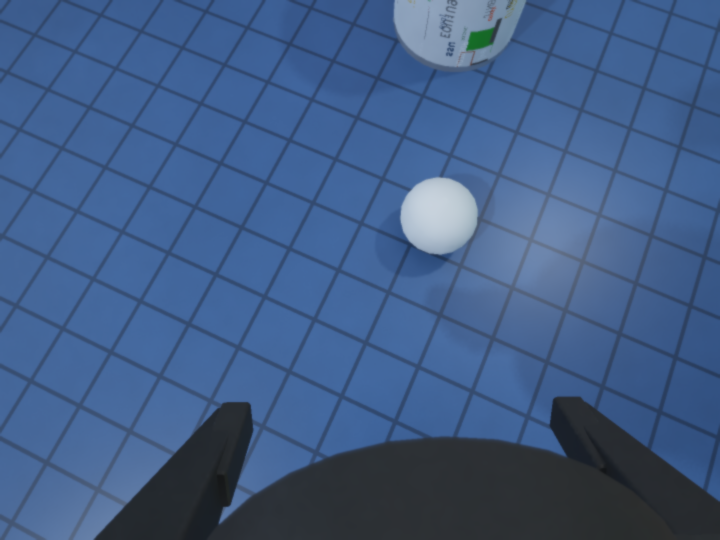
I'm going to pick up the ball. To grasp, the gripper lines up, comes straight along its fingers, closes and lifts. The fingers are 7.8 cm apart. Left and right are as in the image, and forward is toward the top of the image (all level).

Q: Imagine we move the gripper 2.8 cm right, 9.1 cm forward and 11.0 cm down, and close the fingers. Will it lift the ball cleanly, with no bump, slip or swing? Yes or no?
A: Yes

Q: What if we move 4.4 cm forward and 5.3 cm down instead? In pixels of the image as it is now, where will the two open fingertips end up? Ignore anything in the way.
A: (287, 295) and (489, 291)

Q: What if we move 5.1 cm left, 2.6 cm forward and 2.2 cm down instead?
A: (111, 331) and (356, 327)
